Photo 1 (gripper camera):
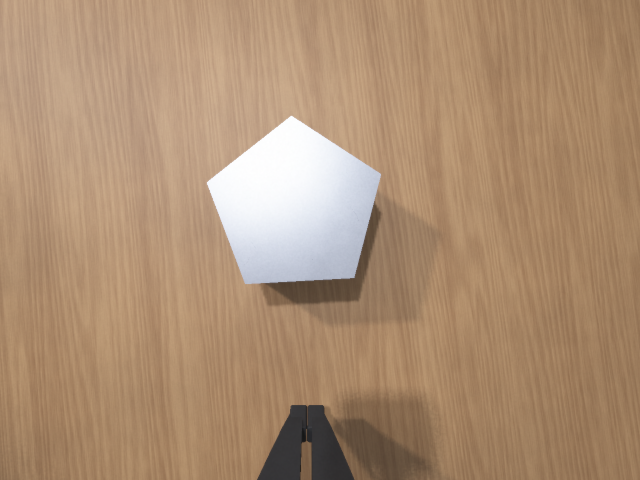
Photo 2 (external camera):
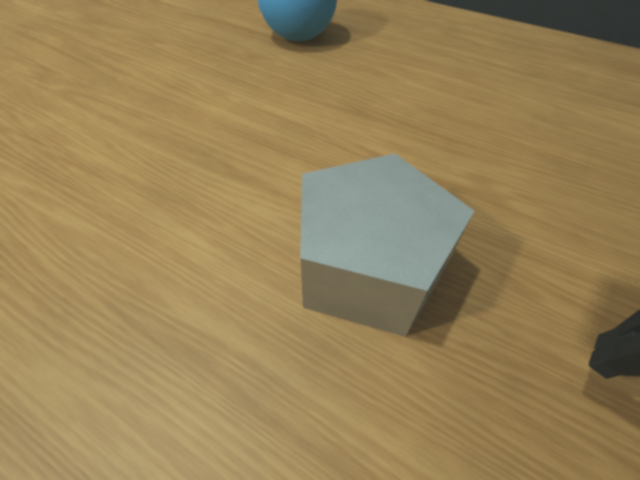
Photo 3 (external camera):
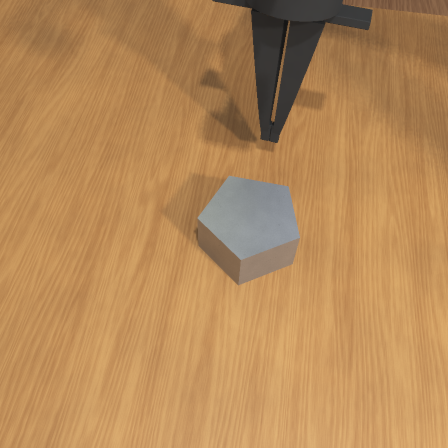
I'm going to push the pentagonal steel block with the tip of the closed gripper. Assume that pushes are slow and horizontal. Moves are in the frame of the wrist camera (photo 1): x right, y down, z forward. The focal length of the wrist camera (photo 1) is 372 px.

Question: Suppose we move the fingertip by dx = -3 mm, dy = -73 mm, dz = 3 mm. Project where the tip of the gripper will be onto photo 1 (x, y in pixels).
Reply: [300, 256]

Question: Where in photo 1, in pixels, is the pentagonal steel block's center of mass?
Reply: [297, 211]

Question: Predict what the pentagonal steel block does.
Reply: It slides along with almost no turn.

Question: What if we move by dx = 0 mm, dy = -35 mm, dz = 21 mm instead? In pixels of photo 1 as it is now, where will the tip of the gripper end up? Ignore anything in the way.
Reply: [309, 328]

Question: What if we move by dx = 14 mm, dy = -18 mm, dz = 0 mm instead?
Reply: [336, 373]

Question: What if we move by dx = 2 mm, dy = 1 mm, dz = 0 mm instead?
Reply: [311, 413]
